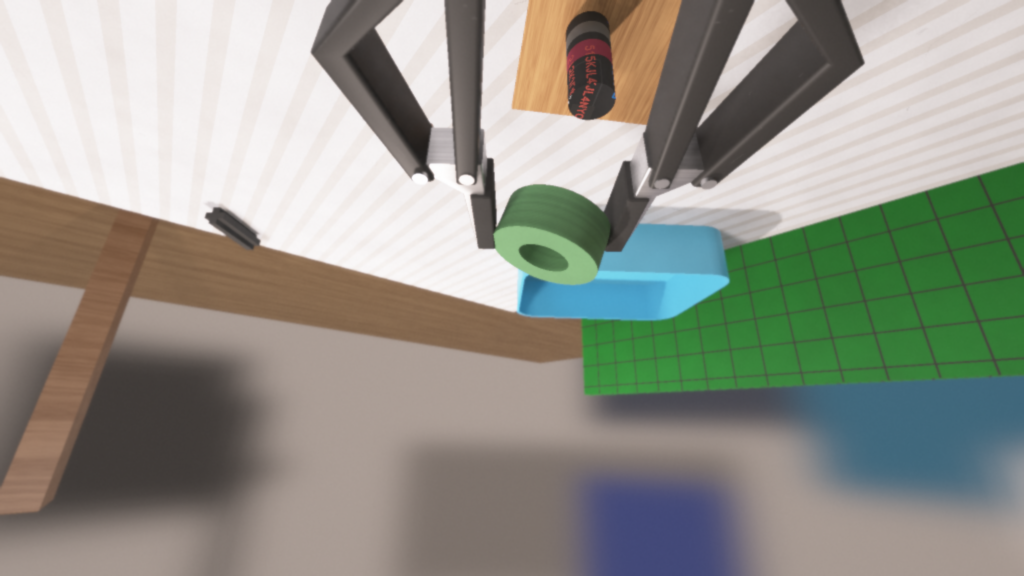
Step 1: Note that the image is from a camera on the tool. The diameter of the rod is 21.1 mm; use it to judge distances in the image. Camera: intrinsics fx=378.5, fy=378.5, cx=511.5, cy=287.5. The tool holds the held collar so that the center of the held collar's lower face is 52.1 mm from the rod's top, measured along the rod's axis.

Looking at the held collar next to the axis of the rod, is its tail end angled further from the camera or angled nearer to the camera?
Nearer
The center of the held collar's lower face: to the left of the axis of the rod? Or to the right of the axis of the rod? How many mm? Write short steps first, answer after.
Leading end at (558, 218), rod at (591, 102)
Gap along the axis ≈ 52.1 mm
Pushed straight on, it lands at (556, 123)
Its miss has a component of 36.5 px to the left
Scale that way ≈ 2.19 px/mm
Offset = 36.5 / 2.19 = 16.7 mm
Final answer: 16.7 mm left
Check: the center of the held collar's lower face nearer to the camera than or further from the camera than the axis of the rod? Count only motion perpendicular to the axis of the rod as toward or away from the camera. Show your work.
Leading end at (558, 218), rod at (591, 102)
Gap along the axis ≈ 52.1 mm
Pushed straight on, it lands at (556, 123)
Its miss has a component of 16.4 px further from the camera
Scale that way ≈ 1.64 px/mm
Offset = 16.4 / 1.64 = 10.0 mm
Final answer: Further
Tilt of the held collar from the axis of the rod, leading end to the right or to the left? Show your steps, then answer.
Leading end at (558, 218)
20 mm back along its center line: (543, 258)
If it were straight, that would be at (558, 261)
The difference has a component of 15.4 px to the left
At about 2.4 px/mm, that's 15.4 / 2.4 = 6.4 mm
Its tail end leans asin(6.4 / 20) = 19° that way, so its leading end points to the right
Final answer: Right
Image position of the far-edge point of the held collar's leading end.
(560, 245)
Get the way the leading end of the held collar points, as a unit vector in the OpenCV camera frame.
[0.35, -0.88, 0.32]
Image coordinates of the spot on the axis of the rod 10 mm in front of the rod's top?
(592, 120)
